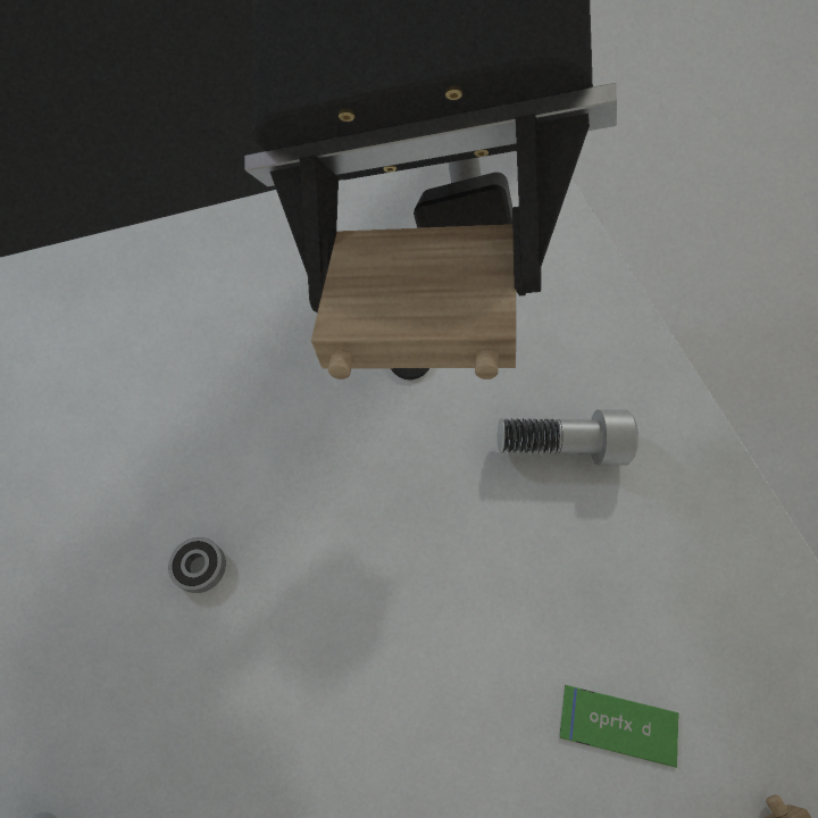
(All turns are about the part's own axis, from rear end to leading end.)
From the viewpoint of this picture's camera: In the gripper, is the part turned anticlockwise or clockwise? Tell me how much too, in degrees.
9 degrees clockwise

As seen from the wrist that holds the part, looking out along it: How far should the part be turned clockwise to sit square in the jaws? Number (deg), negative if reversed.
+9

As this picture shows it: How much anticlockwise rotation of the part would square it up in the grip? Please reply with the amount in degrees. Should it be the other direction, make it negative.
+9

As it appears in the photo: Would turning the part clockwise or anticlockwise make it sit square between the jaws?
anticlockwise
